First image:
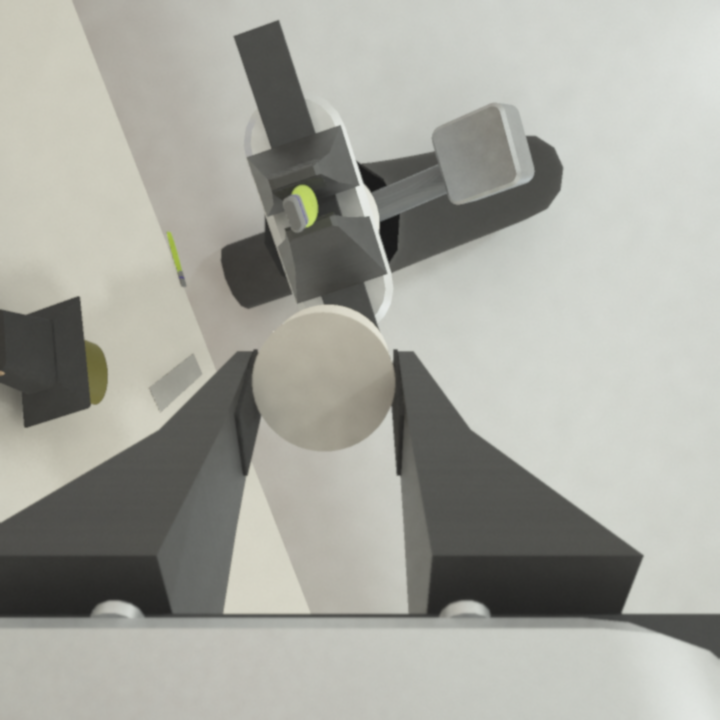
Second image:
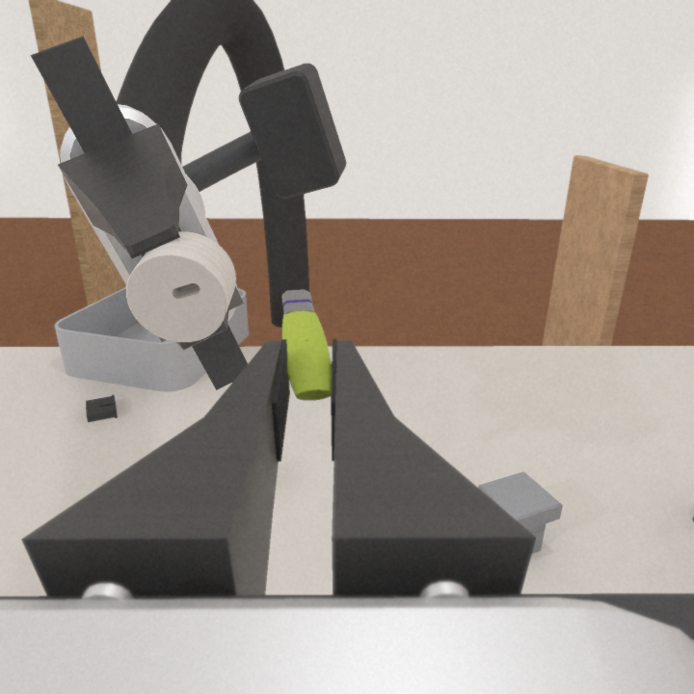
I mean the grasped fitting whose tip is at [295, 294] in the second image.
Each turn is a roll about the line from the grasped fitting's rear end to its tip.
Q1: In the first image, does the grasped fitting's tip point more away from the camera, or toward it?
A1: Toward
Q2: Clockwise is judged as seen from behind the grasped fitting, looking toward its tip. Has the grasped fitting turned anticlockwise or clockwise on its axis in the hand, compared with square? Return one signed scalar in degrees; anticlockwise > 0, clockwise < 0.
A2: 0.0
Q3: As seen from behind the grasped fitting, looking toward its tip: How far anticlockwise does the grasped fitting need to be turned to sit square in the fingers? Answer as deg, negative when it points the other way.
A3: 0.0
